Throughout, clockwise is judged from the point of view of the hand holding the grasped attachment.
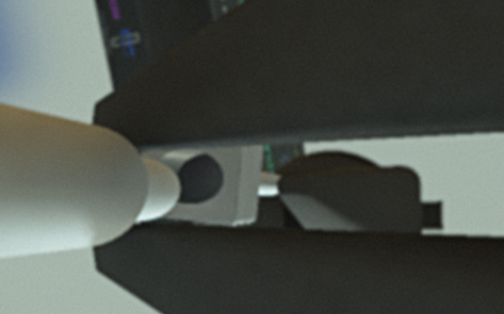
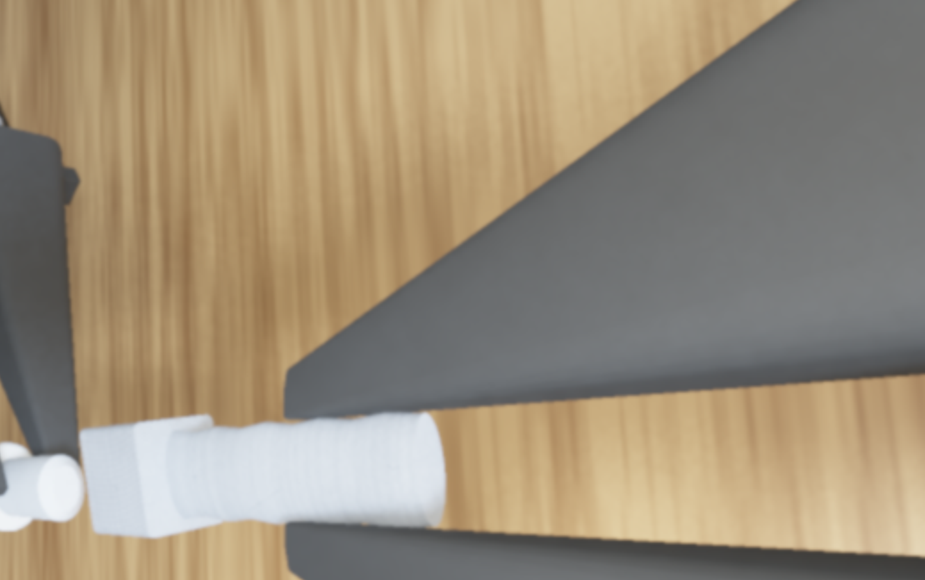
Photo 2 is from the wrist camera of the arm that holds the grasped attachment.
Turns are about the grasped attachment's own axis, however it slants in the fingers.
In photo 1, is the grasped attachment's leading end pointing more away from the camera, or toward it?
toward
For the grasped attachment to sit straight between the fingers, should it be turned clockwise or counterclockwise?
clockwise
